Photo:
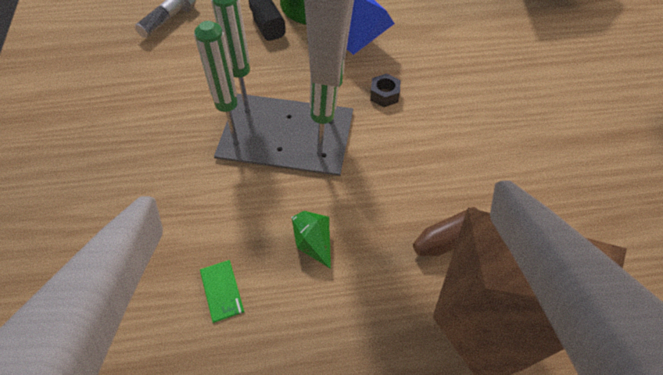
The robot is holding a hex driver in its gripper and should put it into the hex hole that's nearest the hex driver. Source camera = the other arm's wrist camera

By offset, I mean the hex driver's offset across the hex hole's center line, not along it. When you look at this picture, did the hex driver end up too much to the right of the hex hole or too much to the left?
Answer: left
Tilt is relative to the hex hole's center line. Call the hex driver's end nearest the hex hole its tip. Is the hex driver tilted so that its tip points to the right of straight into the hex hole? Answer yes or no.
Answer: no
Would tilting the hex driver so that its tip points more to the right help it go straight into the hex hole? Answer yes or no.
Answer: yes
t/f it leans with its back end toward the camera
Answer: true
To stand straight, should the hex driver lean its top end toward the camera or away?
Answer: away
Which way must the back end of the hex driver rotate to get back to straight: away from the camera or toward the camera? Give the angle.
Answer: Away from the camera, 4°
